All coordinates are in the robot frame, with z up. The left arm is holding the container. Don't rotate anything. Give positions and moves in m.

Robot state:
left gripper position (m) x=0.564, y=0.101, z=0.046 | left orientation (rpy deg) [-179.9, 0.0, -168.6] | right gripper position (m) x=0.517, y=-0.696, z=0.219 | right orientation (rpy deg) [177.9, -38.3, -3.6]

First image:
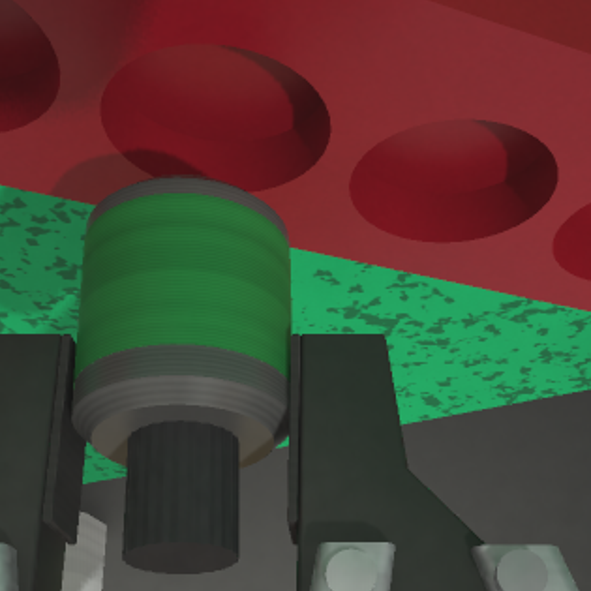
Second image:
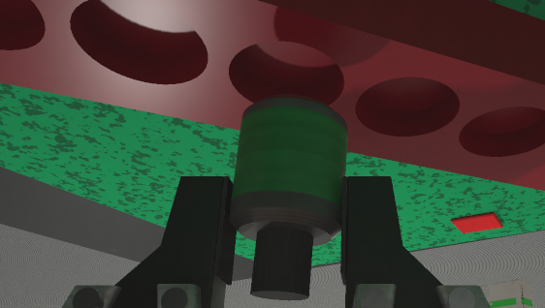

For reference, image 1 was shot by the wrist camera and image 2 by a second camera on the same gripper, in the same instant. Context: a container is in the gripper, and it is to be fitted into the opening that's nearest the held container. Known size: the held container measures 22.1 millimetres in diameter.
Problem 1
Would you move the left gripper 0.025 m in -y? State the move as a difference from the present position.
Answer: x=0.000, y=-0.025, z=0.000

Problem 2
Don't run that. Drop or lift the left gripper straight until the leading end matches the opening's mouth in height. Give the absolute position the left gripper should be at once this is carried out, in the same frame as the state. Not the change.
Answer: x=0.564, y=0.101, z=0.035
